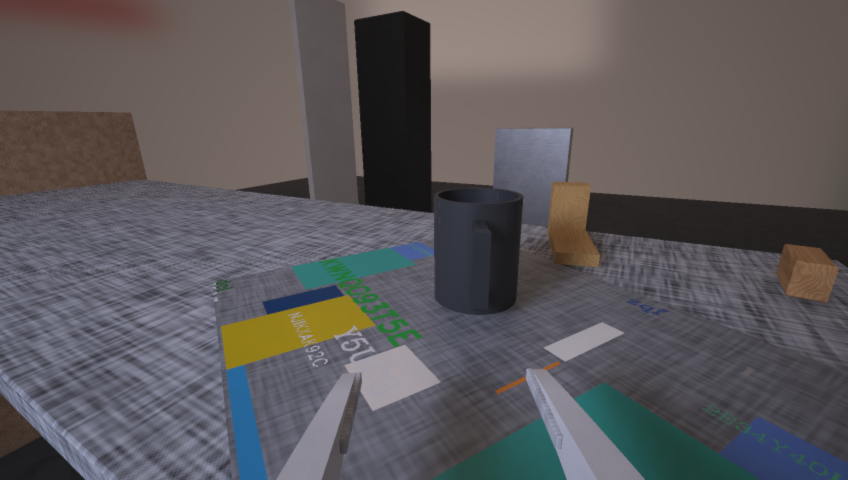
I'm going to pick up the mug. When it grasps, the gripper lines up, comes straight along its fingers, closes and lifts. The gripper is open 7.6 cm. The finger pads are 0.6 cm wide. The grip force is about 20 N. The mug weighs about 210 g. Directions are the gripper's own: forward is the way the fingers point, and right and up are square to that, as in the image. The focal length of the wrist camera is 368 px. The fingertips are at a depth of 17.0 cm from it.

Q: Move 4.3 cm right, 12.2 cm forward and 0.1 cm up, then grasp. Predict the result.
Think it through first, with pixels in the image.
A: Open fingertips: (440, 272) and (537, 270)
Their height above the table: 4.1 cm
Way in: clear.
The fingers overlap it by 2.2 cm from their tips.
Width at the pads: 1.2 cm
Once gripped, the pads press on it head-on.
Weight: about 210 g
Center of mass: (476, 256)
The pads can hold that.
Answer: It's held firmly, and lifts cleanly.
